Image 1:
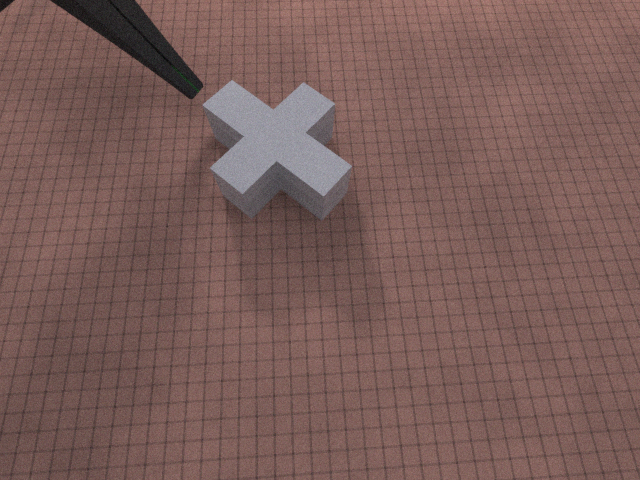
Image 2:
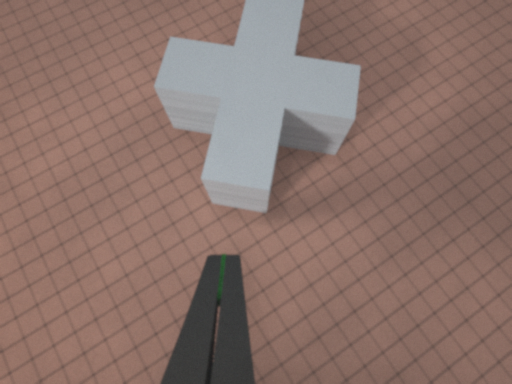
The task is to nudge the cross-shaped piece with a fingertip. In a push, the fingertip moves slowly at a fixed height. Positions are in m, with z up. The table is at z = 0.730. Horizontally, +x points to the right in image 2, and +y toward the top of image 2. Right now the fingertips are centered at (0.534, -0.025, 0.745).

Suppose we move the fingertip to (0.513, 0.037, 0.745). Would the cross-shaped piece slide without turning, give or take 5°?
No.

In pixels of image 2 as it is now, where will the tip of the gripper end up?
(183, 121)

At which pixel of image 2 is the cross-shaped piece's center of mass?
(258, 99)

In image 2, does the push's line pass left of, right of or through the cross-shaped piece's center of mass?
Left of it

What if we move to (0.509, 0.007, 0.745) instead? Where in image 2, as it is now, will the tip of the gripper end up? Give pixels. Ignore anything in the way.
(169, 183)
